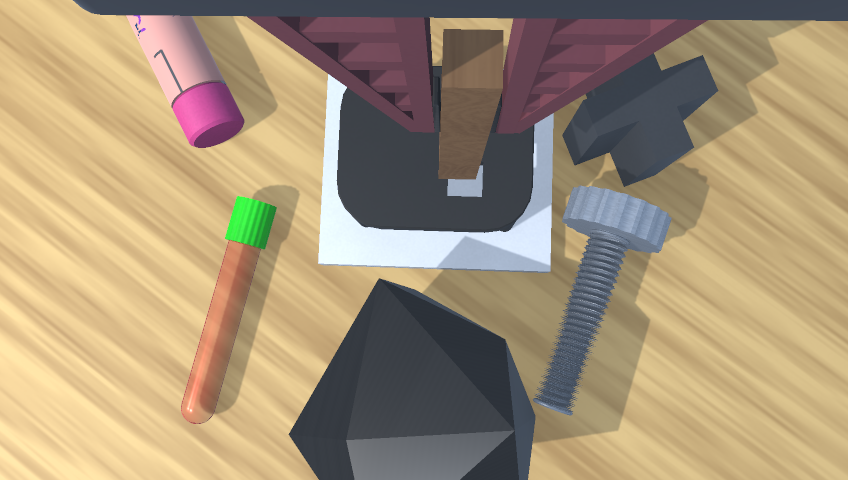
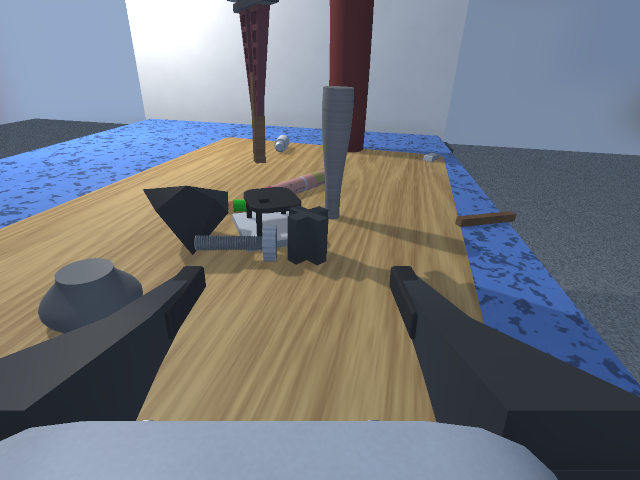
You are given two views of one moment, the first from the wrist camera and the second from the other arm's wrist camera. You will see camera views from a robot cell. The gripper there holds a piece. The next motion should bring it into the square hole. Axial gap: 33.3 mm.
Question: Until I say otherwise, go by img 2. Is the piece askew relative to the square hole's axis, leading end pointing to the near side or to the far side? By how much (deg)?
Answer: Far side, 1 degree
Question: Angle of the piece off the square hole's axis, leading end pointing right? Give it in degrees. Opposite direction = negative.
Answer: 0
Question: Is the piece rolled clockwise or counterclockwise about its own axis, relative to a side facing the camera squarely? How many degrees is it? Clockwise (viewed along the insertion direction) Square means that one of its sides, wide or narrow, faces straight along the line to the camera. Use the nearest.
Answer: Hard to tell from this view: somewhere between 12 degrees clockwise and 34 degrees counterclockwise. I'd look again from closer, or from another side.
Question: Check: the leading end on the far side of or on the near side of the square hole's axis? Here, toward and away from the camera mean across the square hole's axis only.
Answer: Far side
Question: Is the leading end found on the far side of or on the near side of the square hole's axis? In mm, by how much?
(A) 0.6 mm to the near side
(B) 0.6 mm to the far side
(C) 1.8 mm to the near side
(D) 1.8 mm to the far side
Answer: D
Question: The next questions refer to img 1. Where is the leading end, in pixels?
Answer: (457, 161)
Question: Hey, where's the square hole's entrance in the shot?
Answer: (465, 178)
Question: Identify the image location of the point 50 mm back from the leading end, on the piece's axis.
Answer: (467, 93)
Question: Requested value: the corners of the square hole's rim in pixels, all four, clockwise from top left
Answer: (448, 161), (483, 162), (482, 196), (447, 195)
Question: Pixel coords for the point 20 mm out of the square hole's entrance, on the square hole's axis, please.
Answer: (467, 163)
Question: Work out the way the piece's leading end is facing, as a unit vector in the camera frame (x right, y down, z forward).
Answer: [0.01, 0.11, 0.99]
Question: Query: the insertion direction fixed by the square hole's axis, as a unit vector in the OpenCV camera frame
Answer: [0.03, 0.11, 0.99]
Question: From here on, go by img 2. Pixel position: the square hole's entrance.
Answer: (264, 200)
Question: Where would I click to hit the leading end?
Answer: (259, 161)
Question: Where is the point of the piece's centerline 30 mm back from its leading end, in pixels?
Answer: (258, 123)
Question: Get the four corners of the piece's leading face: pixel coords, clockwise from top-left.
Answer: (253, 160), (263, 160), (265, 162), (255, 163)
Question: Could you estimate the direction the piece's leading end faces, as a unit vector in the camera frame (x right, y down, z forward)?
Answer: [-0.04, 0.88, 0.48]
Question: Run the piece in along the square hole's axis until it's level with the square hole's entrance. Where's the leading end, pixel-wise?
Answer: (261, 200)
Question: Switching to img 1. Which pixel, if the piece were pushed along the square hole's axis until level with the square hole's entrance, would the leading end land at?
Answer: (456, 187)
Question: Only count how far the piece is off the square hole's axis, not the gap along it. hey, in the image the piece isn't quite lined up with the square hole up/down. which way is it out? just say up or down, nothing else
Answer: down
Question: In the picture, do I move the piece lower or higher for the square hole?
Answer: Move it higher in the picture.
